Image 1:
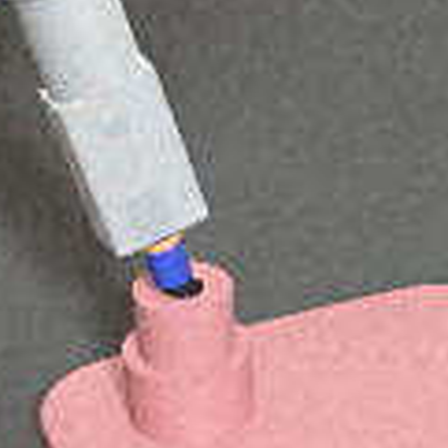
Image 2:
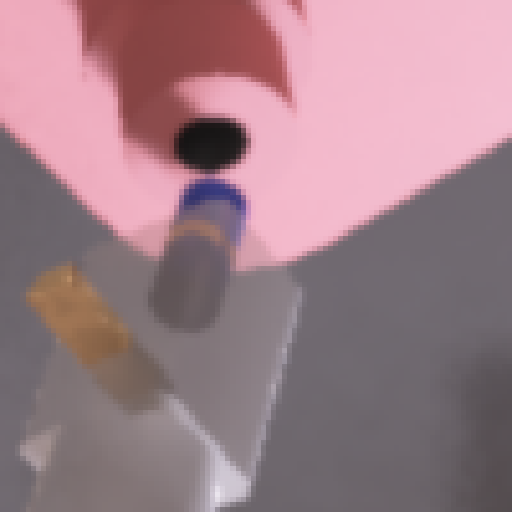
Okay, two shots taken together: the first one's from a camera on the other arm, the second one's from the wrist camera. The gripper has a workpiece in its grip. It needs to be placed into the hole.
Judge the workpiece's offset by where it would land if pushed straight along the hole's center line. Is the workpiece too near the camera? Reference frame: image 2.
No
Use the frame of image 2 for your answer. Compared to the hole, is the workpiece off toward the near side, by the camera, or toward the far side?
Toward the far side, 2.8 mm.
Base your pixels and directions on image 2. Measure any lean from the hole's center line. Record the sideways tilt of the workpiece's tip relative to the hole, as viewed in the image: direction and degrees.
Right, 17°
